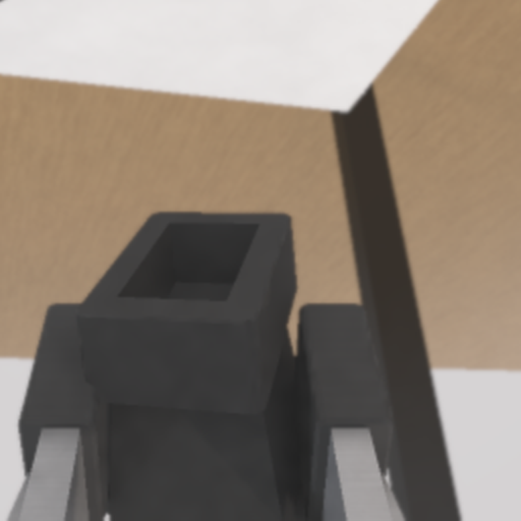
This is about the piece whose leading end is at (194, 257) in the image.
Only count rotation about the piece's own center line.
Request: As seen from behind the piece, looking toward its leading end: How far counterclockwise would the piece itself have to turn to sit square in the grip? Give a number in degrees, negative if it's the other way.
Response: -15
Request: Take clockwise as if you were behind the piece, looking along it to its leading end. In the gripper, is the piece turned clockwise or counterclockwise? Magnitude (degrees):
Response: 15° counterclockwise
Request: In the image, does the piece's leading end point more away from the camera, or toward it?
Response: toward
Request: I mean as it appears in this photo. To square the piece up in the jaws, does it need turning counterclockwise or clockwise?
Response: counterclockwise
